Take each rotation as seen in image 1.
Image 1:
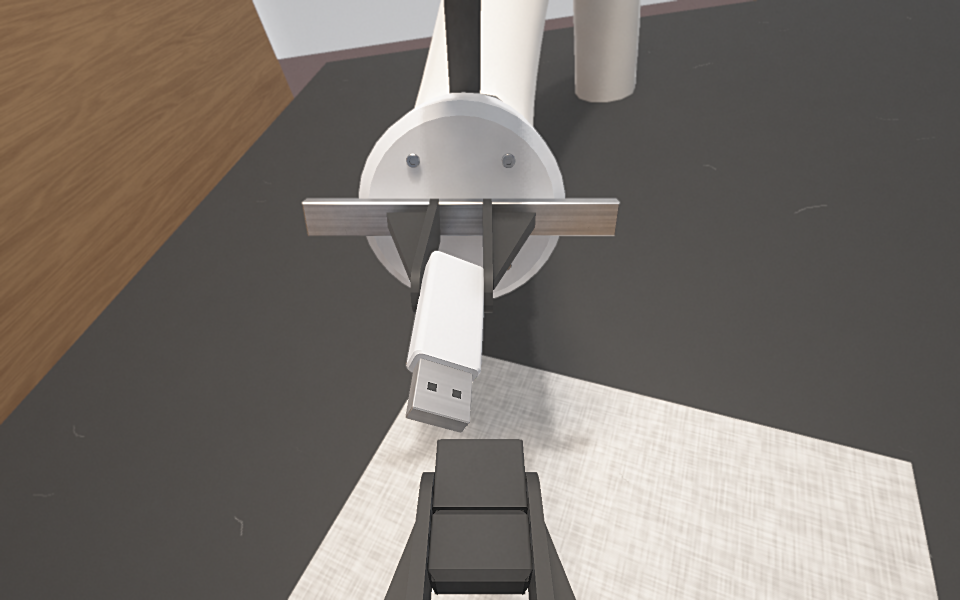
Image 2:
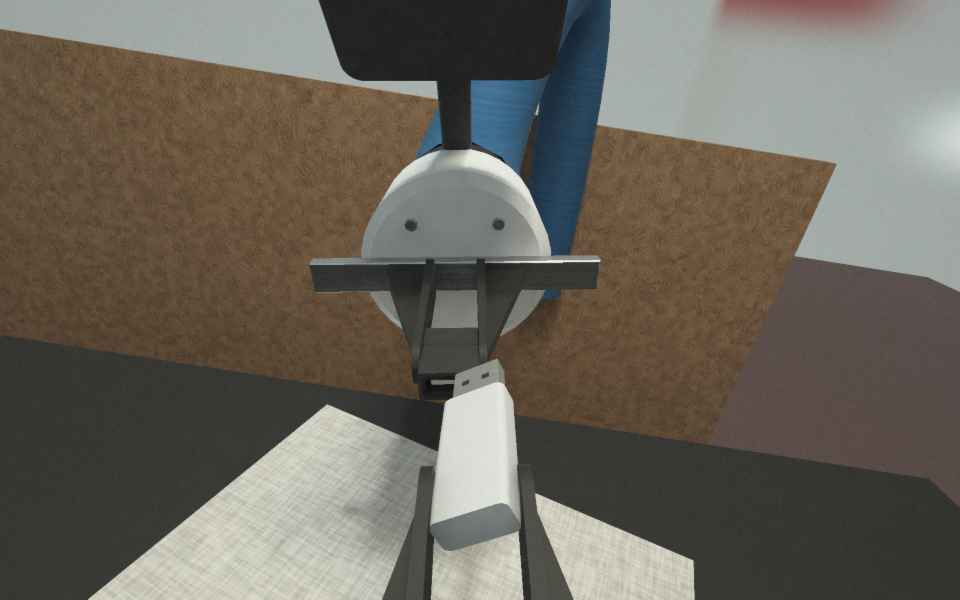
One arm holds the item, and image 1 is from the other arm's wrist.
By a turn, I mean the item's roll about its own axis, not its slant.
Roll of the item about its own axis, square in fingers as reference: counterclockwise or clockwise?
Clockwise
